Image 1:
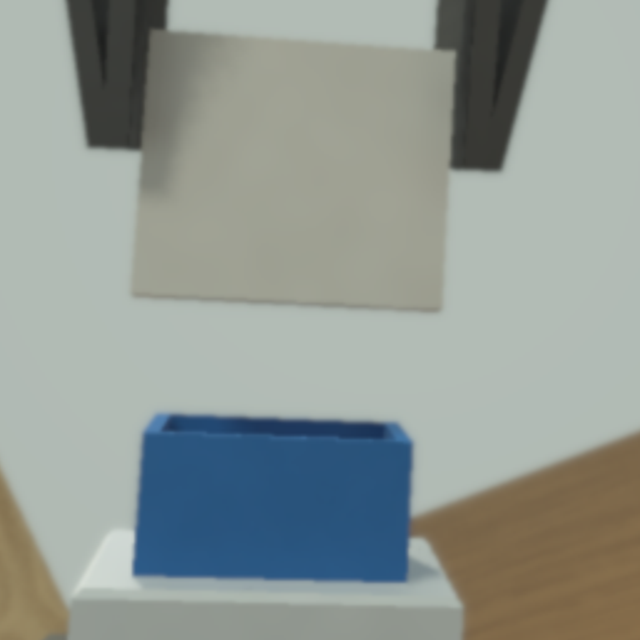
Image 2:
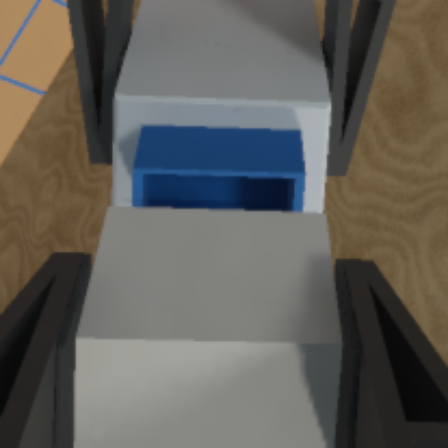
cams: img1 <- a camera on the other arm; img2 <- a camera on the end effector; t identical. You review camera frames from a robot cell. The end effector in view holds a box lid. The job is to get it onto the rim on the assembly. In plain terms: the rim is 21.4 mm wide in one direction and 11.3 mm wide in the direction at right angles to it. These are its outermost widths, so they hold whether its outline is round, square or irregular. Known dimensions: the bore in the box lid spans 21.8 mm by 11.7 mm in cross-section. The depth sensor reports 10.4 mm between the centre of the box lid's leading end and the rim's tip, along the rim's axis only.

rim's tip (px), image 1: (279, 426)
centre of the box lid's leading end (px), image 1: (286, 301)
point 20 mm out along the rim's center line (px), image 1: (293, 189)
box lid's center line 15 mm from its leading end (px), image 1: (297, 127)
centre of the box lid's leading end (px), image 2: (214, 264)
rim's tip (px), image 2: (217, 211)
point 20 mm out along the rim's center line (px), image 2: (211, 322)
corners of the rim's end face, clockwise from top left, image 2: (132, 168), (305, 173), (300, 254), (130, 249)
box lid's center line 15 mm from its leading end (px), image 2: (209, 359)
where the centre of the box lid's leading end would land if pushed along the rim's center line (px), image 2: (217, 211)
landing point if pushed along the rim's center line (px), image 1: (279, 426)
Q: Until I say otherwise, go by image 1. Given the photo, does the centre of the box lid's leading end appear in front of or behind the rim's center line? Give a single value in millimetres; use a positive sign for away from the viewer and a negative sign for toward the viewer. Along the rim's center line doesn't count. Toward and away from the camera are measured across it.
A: 0.0
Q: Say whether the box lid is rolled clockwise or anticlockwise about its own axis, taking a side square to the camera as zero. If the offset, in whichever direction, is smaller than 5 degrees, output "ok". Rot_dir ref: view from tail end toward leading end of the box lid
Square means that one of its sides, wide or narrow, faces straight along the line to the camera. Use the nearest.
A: ok
